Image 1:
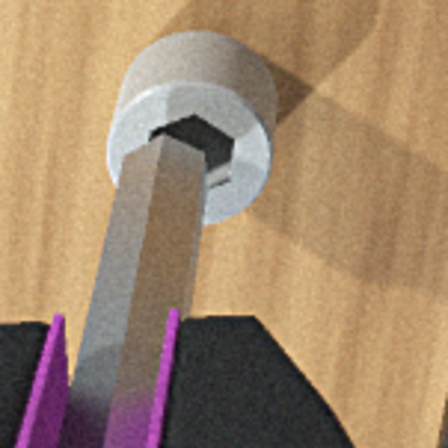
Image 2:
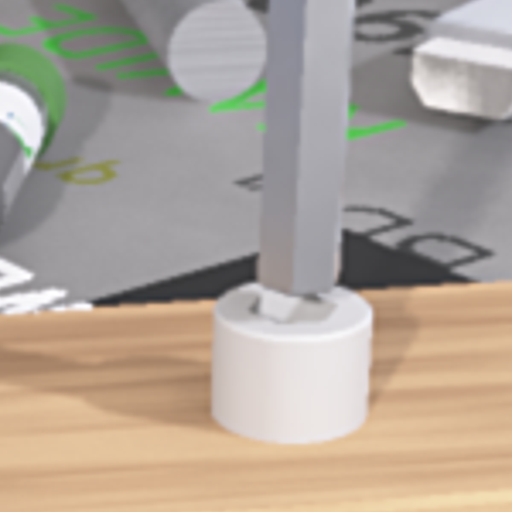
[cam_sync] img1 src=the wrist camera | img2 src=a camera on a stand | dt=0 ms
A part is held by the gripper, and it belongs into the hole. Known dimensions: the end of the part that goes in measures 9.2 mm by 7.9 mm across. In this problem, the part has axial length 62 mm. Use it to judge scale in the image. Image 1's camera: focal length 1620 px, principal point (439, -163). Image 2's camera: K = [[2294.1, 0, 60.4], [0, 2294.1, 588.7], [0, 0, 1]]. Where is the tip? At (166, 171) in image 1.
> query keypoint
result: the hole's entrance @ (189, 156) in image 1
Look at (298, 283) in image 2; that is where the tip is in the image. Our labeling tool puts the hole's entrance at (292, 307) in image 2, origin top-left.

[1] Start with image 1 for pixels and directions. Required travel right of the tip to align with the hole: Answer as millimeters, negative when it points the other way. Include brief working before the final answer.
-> Tip at (166, 171), hole at (189, 156)
Gap along the axis ≈ 3.5 mm
Pushed straight in, it lands at (169, 153)
Its miss has a component of 20.4 px left
Scale that way ≈ 9.89 px/mm
Offset = 20.4 / 9.89 = 2.1 mm
=> 2.1

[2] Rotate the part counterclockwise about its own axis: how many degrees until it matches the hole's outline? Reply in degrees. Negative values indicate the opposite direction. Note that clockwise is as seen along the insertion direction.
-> -9

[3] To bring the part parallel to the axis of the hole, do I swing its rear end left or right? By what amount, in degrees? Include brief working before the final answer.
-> Tip at (166, 171)
30 mm back along its center line: (131, 361)
If it were straight, that would be at (130, 358)
The difference has a component of 1.7 px right
At about 12.26 px/mm, that's 1.7 / 12.26 = 0.1 mm
Its rear end leans asin(0.1 / 30) = 0° that way
=> 0°
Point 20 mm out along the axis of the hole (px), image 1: (171, 268)
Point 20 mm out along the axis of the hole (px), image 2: (300, 125)
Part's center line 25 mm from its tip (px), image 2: (309, 48)
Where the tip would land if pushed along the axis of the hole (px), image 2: (296, 314)
